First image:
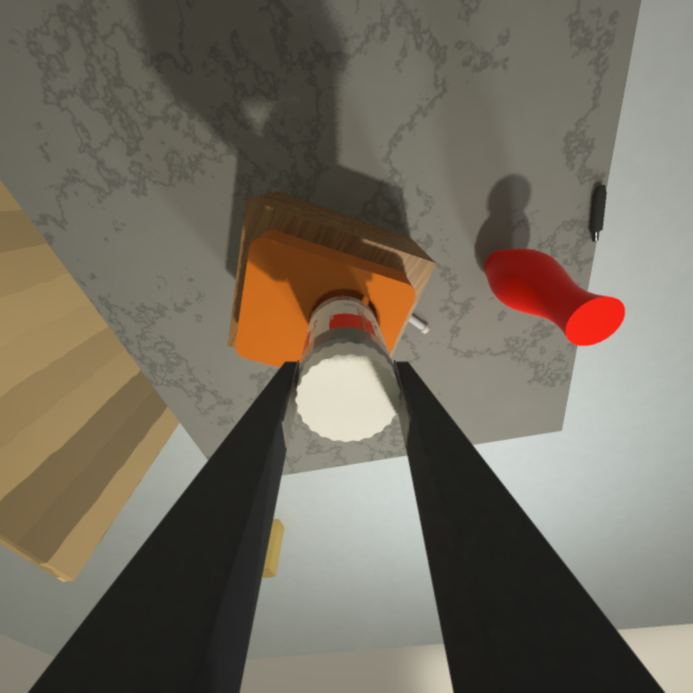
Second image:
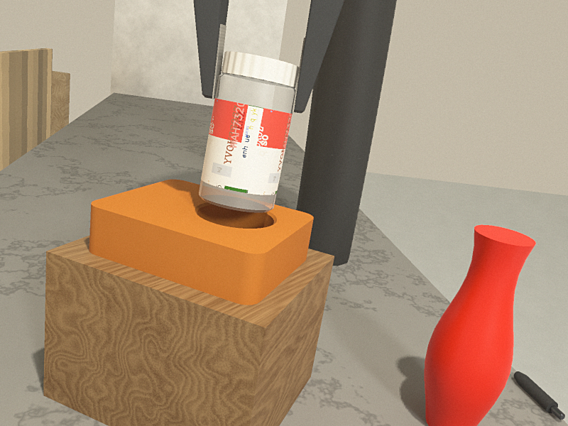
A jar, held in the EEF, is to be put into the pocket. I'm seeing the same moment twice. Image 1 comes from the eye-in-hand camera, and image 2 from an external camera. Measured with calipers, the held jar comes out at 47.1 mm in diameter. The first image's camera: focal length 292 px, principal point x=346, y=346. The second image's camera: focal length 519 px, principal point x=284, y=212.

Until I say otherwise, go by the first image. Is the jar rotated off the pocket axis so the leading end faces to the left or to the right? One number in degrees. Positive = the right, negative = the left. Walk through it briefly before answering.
Leading end at x=343, y=328
50 mm back along its center line: x=345, y=361
If it were straight, that would be at x=342, y=369
The difference has a component of 3.2 px to the right
At about 1.82 px/mm, that's 3.2 / 1.82 = 1.8 mm
Its back end leans asin(1.8 / 50) = 2° that way, so its leading end points to the left
=> -2

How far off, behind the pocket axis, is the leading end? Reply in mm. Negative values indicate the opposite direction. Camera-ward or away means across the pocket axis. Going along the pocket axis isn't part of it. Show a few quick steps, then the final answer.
The first image: leading end at x=343, y=328, pocket at x=344, y=322
The second image: leading end at x=235, y=203, pocket at x=236, y=214
Let g be the gap along the axis, d the offset away from the first image's camera, and s the offset to the right in the first image
s ≈ -0.9 mm
In the first image it looks 4.2 mm out along the axis: 0.44 g + 0.9 d = 4.2
In the second image it looks 6.6 mm out along the axis: 0.95 g - 0.31 d - 0.04 s = 6.6
Solving: g = 7.3 mm, d = 1.1 mm
=> 1.1

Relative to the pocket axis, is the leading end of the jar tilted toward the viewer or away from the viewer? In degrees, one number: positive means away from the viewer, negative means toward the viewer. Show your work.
Leading end at x=343, y=328
50 mm back along its center line: x=345, y=361
If it were straight, that would be at x=342, y=369
The difference has a component of 8.4 px toward the viewer
At about 1.51 px/mm, that's 8.4 / 1.51 = 5.6 mm
Its back end leans asin(5.6 / 50) = 6° that way, so its leading end points away from the viewer
=> 6
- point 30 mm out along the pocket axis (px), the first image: x=344, y=343
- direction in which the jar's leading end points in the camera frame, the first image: [-0.04, -0.41, 0.91]
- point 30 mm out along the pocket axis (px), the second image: x=242, y=167
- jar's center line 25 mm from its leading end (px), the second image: x=243, y=163
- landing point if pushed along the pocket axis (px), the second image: x=234, y=214
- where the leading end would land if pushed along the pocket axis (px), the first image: x=343, y=323

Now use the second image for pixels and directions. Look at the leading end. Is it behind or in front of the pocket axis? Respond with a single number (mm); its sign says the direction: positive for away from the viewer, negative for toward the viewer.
-1.0
